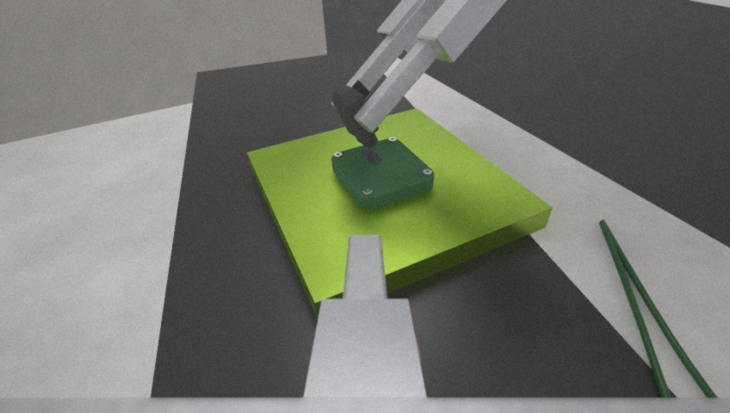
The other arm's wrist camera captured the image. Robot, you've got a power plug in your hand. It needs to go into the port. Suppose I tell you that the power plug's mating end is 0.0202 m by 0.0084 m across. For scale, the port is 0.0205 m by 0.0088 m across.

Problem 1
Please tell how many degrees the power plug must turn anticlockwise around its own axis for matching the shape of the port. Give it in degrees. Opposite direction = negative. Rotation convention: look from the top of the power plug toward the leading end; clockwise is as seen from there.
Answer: -1

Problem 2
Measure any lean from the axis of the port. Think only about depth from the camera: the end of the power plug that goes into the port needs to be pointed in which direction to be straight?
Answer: Away from the camera

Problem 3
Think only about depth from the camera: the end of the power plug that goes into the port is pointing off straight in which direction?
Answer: Toward the camera
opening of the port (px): (372, 156)
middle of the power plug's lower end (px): (368, 141)
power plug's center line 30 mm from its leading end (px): (348, 101)
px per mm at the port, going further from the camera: 0.8
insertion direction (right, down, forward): [0.04, 0.77, 0.64]
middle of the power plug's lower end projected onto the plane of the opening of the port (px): (369, 156)
